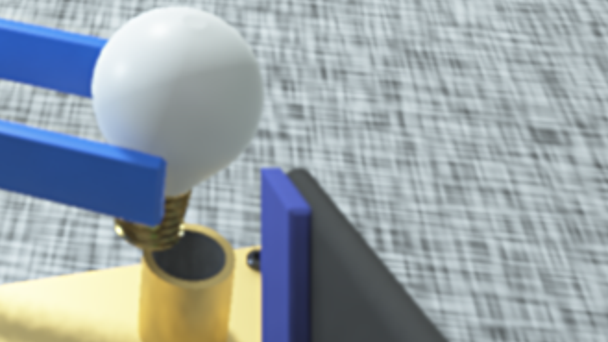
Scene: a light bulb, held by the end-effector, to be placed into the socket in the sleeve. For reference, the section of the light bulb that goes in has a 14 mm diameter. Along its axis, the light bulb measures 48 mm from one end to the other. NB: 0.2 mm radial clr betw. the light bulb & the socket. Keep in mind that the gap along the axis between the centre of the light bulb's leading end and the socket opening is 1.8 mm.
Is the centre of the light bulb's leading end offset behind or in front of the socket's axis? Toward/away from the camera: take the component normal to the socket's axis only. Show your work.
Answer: Lower end at (146, 227), socket at (189, 254)
Gap along the axis ≈ 1.8 mm
Pushed straight in, it lands at (146, 235)
Its miss has a component of 14.7 px away from the viewer
Scale that way ≈ 3.54 px/mm
Offset = 14.7 / 3.54 = 4.2 mm
Answer: Behind
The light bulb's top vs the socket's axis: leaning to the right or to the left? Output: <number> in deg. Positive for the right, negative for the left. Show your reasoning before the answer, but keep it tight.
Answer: Lower end at (146, 227)
30 mm back along its center line: (175, 102)
If it were straight, that would be at (155, 99)
The difference has a component of 20.2 px to the right
At about 5.42 px/mm, that's 20.2 / 5.42 = 3.7 mm
Its top leans asin(3.7 / 30) = 7° that way, so its lower end points to the left
Answer: 7
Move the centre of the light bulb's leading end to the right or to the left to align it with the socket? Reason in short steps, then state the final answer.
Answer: Lower end at (146, 227), socket at (189, 254)
Gap along the axis ≈ 1.8 mm
Pushed straight in, it lands at (146, 235)
Its miss has a component of 44.1 px to the left
Scale that way ≈ 5.18 px/mm
Offset = 44.1 / 5.18 = 8.5 mm
Answer: Right
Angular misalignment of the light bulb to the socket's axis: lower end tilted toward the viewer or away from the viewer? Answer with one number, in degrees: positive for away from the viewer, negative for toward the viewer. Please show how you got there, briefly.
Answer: If it were straight, the light bulb would be seen about 50° from end-on
It's seen about 50° from end-on
Its top leans 50 - 50 = 0°
Answer: 0
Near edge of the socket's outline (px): (187, 281)
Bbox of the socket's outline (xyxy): [151, 229, 226, 281]
